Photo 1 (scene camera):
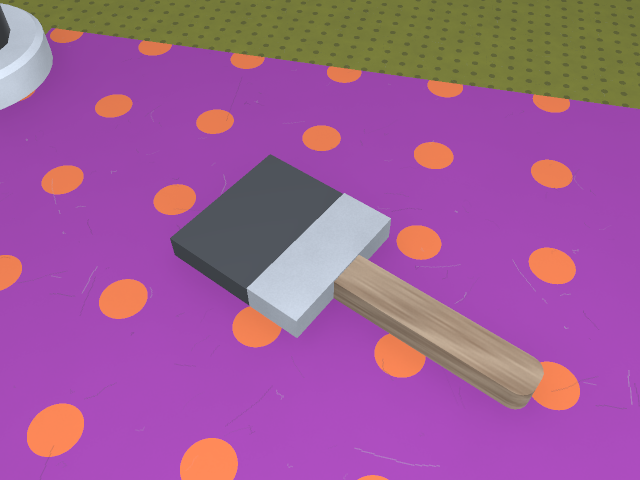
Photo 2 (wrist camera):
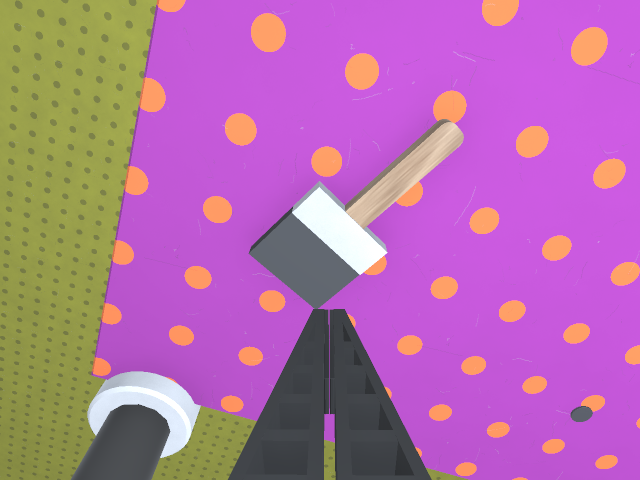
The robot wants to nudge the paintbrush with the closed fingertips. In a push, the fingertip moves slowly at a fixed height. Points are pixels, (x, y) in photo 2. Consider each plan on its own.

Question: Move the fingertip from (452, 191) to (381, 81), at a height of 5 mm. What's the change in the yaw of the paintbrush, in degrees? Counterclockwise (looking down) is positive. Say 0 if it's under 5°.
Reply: 34

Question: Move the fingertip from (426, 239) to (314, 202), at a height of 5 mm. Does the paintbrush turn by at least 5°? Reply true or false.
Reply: true

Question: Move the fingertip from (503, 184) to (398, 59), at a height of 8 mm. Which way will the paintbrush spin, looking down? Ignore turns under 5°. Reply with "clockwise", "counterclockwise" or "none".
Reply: counterclockwise
